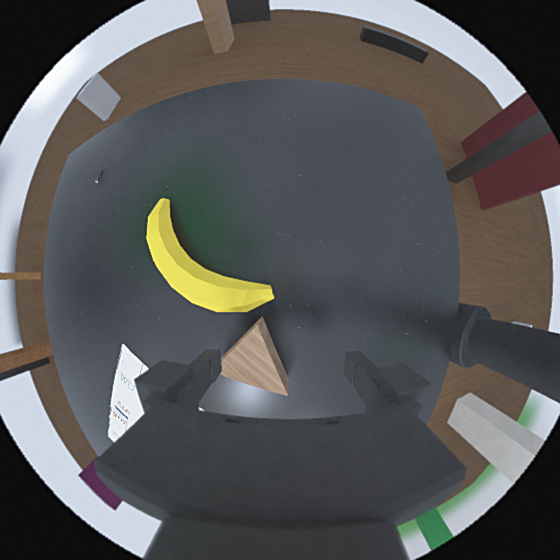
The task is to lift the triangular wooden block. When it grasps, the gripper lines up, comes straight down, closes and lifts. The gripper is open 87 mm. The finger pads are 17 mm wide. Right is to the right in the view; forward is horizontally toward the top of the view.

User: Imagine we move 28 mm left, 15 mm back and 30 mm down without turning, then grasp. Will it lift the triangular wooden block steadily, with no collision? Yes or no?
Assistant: Yes

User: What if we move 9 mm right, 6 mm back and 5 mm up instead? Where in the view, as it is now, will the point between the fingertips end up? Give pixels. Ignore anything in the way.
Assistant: (296, 373)

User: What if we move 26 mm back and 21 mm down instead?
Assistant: (283, 380)
